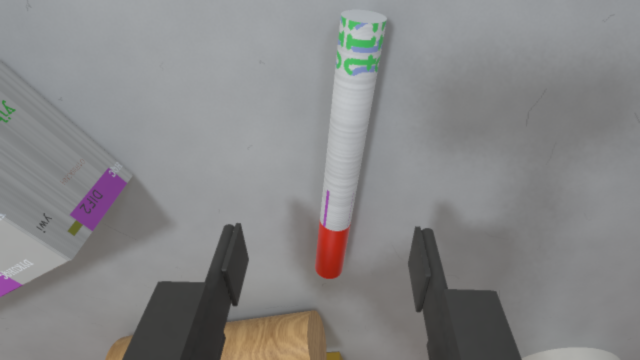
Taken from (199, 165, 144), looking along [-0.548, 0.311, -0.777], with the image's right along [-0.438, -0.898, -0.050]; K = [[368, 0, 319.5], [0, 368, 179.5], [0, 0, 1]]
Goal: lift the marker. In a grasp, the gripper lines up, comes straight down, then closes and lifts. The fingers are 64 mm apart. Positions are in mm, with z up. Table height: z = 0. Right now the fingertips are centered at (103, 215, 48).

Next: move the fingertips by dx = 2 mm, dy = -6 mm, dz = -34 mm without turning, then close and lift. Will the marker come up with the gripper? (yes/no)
no

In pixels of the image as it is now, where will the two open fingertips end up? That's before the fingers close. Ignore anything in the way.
(270, 178) and (412, 180)

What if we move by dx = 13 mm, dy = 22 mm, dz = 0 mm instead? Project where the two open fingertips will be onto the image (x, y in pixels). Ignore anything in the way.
(181, 235) and (345, 239)

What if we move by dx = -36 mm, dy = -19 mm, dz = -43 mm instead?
(330, 212) and (455, 214)

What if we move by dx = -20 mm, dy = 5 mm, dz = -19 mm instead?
(268, 241) and (407, 244)

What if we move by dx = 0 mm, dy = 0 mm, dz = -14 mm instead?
(252, 216) and (406, 219)
